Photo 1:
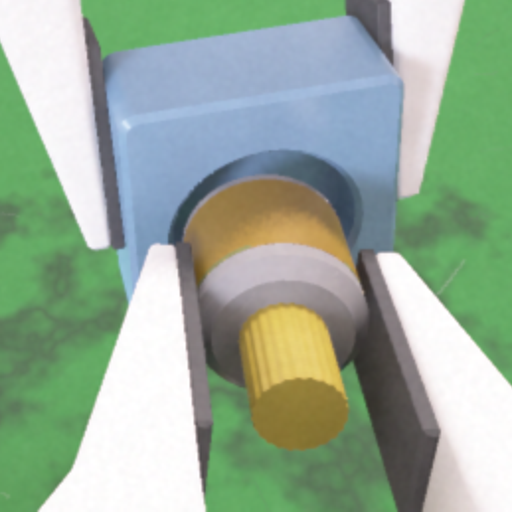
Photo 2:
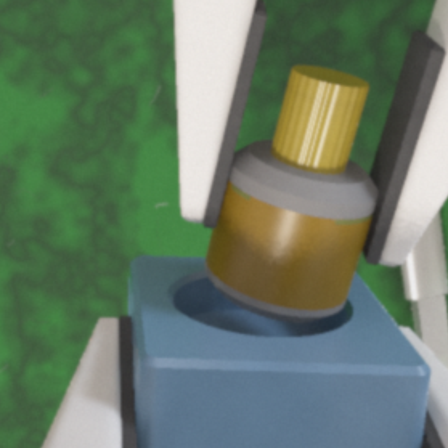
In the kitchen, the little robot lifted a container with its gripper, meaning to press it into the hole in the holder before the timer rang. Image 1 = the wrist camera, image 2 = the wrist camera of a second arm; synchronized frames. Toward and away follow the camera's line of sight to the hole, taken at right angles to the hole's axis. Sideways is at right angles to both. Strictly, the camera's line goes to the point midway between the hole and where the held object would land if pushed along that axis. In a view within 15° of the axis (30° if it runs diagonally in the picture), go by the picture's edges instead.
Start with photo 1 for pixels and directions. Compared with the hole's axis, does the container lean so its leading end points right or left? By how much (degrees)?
Right, 6°
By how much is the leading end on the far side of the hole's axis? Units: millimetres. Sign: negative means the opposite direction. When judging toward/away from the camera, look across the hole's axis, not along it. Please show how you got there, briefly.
Photo 1: leading end at (259, 232), hole at (266, 231)
Photo 2: leading end at (270, 293), hole at (259, 299)
Let g be the gap along the axis, d the offset away from photo 1's camera, and s the offset to the right in photo 1
s ≈ -0.8 mm
In photo 1 it looks -0.2 mm out along the axis: 0.69 g + 0.72 d = -0.2
In photo 2 it looks 1.1 mm out along the axis: 0.93 g + 0.32 d - 0.17 s = 1.1
Solving: g = 1.7 mm, d = -1.9 mm
Final answer: -1.9
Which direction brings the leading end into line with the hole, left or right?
Right
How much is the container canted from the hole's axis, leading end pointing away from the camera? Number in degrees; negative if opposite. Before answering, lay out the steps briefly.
Leading end at (259, 232)
30 mm back along its center line: (296, 396)
If it were straight, that would be at (336, 412)
The difference has a component of 25.1 px closer to the camera
At about 6.07 px/mm, that's 25.1 / 6.07 = 4.1 mm
Its rear end leans asin(4.1 / 30) = 8° that way, so its leading end points farther from the camera
Final answer: 8
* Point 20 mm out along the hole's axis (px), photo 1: (313, 341)
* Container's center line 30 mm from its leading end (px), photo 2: (325, 94)
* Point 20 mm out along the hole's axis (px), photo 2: (269, 166)
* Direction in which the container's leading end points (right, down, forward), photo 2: [-0.18, 0.92, 0.35]
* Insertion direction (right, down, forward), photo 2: [-0.03, 0.97, 0.25]
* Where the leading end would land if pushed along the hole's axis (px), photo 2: (269, 303)
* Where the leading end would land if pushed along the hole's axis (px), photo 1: (256, 224)
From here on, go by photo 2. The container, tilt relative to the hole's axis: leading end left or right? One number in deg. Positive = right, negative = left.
-9
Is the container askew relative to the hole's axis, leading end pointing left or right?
Left
